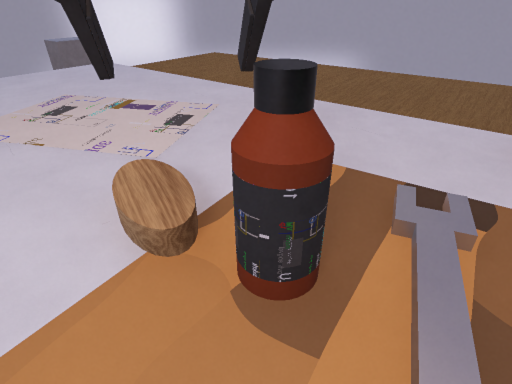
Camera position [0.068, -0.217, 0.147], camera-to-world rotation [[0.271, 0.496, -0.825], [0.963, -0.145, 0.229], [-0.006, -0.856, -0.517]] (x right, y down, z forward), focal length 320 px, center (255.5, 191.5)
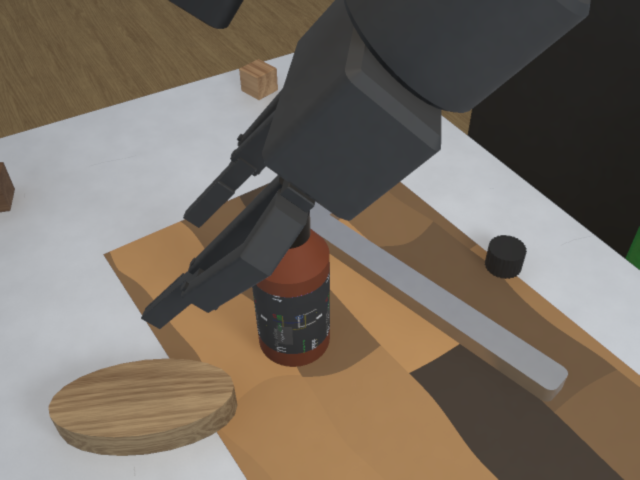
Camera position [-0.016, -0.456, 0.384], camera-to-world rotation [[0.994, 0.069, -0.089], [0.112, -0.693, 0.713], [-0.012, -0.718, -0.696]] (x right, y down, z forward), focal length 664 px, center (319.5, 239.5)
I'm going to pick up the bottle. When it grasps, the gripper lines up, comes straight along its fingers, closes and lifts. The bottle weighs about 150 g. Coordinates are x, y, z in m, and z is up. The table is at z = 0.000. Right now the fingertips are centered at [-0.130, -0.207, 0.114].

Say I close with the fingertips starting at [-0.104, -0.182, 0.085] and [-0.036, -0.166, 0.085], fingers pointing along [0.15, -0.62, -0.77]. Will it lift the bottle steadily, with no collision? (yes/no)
yes
